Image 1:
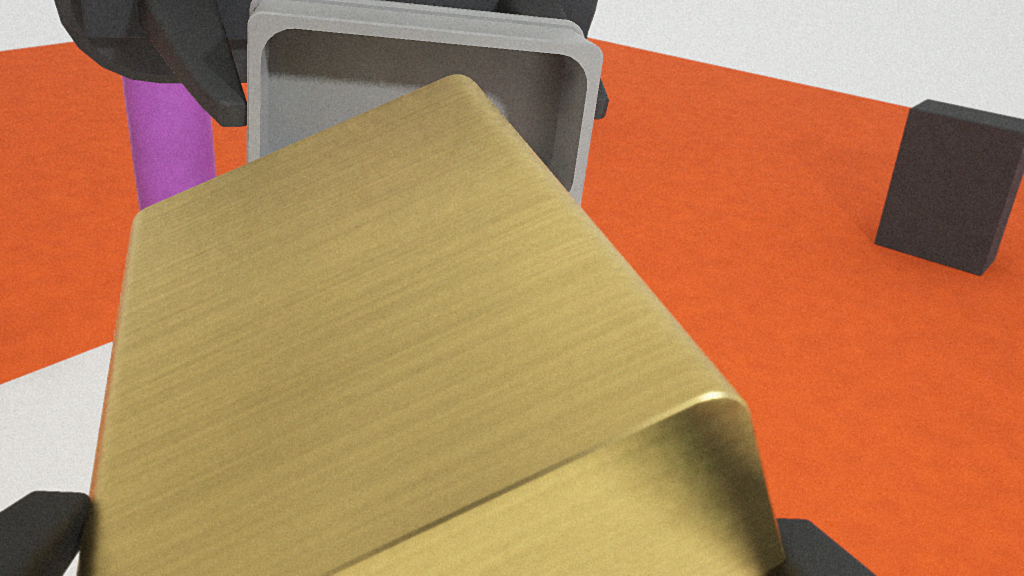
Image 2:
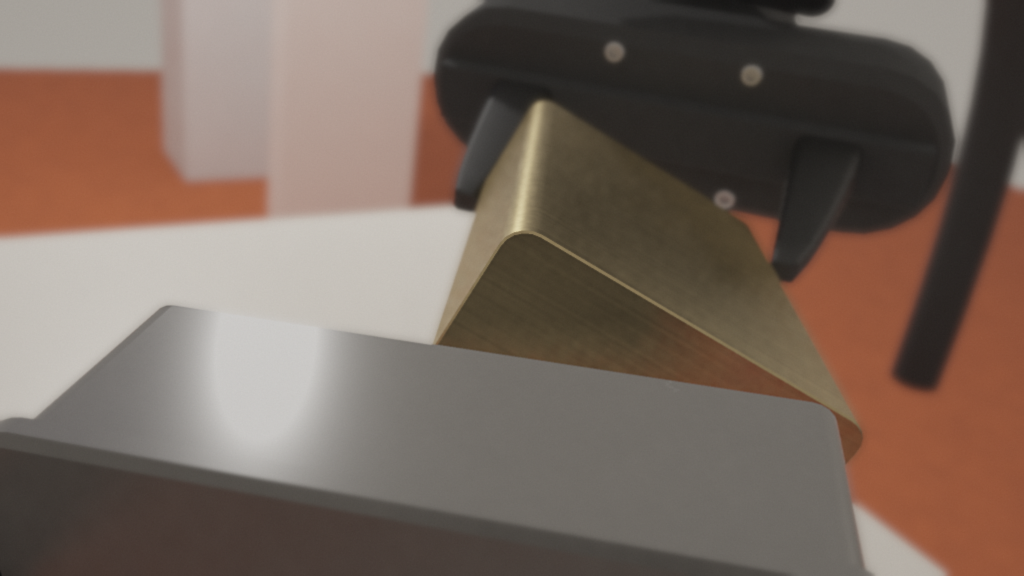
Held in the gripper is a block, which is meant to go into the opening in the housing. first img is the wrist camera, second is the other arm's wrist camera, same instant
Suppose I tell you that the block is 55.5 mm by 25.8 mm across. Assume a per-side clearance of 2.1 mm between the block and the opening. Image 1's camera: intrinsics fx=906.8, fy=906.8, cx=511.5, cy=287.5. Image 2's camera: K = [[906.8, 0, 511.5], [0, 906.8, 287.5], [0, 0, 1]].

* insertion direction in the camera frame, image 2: [-0.20, 0.45, -0.87]
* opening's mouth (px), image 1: [425, 123]
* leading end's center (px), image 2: [644, 405]
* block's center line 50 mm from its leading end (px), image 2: [625, 267]
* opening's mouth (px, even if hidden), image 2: [470, 496]
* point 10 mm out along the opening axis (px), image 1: [430, 137]

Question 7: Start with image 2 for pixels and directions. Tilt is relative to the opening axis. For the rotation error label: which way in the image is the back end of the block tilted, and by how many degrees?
Left, 6.8°
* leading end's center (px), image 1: [334, 212]
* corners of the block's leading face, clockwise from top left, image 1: [120, 217], [470, 65], [523, 207], [209, 349]

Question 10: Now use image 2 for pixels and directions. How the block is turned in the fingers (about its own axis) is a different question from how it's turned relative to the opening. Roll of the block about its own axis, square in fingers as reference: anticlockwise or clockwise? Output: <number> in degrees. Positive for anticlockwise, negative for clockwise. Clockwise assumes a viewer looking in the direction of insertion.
23.9
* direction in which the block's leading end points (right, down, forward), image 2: [-0.06, 0.38, -0.92]
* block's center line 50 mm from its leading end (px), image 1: [389, 401]

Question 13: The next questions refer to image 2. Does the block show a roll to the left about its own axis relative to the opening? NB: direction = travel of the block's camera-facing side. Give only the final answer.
no

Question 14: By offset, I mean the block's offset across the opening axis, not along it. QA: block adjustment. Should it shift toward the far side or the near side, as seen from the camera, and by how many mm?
Near side, 6 mm
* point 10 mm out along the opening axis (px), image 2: [492, 436]

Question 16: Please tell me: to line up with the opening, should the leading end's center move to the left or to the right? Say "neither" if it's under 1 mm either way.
left

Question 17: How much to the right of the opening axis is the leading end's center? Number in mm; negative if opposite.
17
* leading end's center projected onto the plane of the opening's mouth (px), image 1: [336, 157]

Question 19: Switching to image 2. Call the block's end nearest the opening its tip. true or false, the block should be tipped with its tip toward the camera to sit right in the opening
false

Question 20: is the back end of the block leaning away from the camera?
yes
